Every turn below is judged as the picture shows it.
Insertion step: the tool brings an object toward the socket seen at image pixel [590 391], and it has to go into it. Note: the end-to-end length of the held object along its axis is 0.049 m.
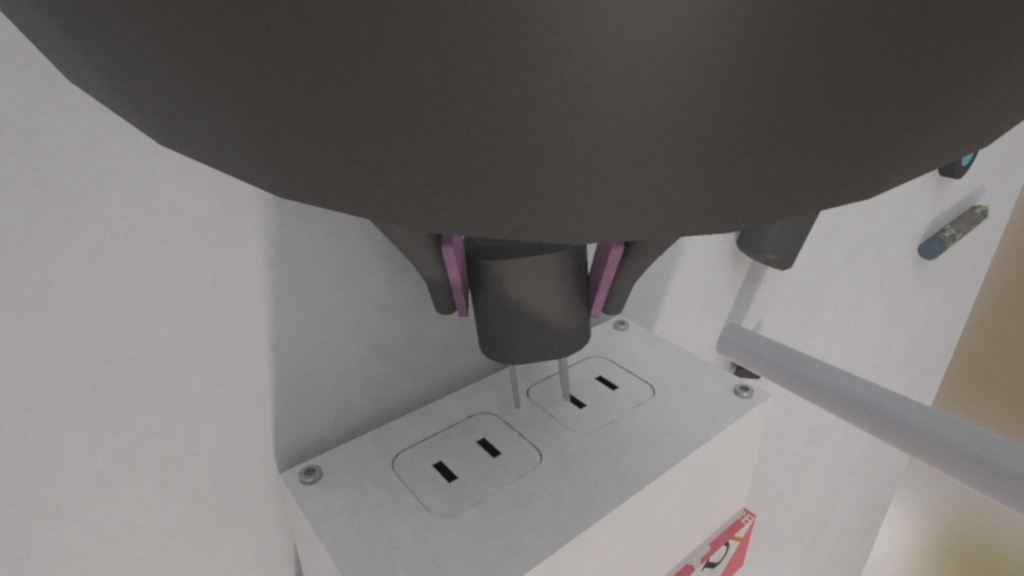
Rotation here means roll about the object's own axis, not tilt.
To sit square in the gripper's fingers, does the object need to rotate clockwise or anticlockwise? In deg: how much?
7° clockwise
